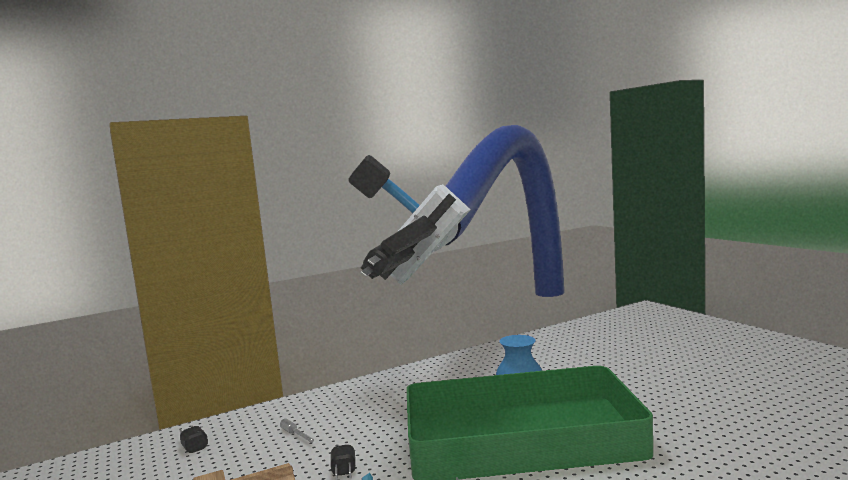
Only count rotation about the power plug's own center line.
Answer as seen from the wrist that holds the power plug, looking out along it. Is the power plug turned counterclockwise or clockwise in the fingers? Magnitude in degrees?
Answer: clockwise, 8°
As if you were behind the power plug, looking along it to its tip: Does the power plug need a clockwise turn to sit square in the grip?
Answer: no
